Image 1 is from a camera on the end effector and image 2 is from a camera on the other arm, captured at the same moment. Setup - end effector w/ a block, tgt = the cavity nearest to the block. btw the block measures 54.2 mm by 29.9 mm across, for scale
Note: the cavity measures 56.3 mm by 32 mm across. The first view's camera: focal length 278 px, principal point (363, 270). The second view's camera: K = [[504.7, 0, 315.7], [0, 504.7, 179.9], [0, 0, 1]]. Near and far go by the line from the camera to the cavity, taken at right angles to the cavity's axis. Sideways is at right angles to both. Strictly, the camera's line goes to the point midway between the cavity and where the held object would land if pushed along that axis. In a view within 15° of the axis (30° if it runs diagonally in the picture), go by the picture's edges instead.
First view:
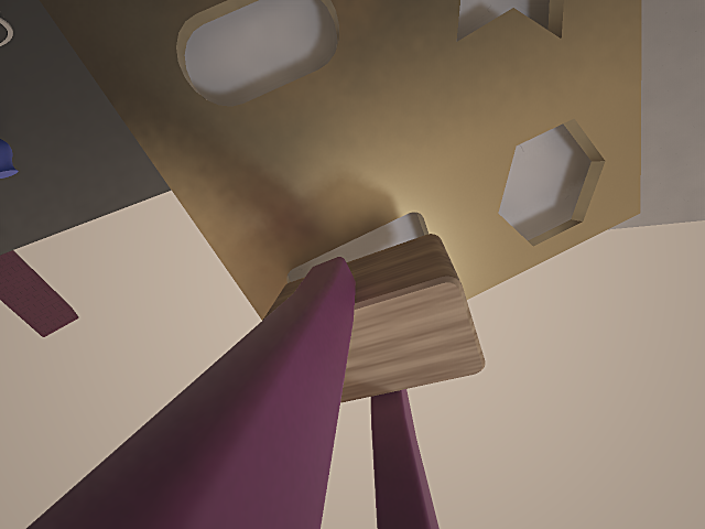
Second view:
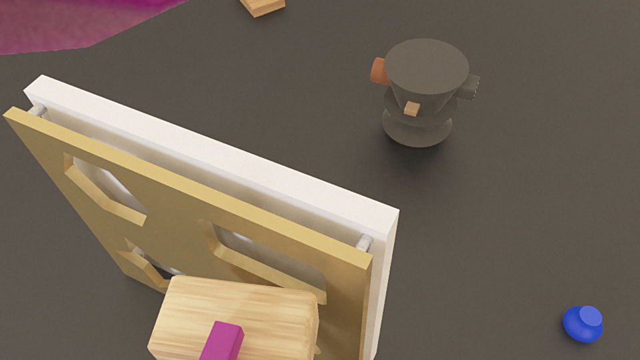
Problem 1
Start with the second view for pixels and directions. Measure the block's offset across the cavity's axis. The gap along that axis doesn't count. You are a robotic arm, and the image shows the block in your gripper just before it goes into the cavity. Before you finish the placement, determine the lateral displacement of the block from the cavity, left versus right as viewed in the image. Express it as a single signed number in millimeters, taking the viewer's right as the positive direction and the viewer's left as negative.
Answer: +2.7 mm
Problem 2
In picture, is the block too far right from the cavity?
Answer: Yes
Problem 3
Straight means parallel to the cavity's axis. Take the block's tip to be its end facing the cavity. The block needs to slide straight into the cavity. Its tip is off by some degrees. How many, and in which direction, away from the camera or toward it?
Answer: 7 degrees, away from the camera.
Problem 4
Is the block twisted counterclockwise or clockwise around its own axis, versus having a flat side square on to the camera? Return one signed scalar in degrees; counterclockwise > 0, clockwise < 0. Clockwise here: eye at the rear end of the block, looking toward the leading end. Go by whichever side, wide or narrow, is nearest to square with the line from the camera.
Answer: 14
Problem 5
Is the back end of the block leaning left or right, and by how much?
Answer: Right, 17°
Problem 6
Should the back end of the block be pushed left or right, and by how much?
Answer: Left, 17°
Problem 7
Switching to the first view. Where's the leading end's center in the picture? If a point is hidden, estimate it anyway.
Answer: (371, 296)
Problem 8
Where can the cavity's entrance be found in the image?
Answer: (368, 276)
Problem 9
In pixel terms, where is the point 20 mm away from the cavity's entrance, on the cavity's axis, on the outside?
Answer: (382, 298)
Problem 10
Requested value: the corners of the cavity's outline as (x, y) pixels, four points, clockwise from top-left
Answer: (282, 274), (420, 207), (443, 278), (321, 339)
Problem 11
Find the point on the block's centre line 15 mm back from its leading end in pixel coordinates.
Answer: (368, 324)
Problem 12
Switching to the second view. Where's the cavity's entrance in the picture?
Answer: (262, 262)
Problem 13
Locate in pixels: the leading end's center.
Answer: (248, 298)
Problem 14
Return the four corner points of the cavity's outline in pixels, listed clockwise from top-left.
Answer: (195, 215), (324, 272), (327, 307), (212, 254)
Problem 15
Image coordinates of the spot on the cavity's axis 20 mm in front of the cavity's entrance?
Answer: (236, 305)
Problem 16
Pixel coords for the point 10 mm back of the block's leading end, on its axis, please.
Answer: (242, 324)
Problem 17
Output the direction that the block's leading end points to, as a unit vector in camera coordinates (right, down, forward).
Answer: [0.15, -0.79, 0.59]
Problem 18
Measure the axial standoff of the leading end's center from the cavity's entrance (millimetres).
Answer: 15.7 mm
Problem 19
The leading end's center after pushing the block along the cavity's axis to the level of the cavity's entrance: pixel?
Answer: (268, 265)
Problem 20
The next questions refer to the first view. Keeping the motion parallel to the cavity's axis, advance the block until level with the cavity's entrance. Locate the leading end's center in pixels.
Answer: (361, 279)
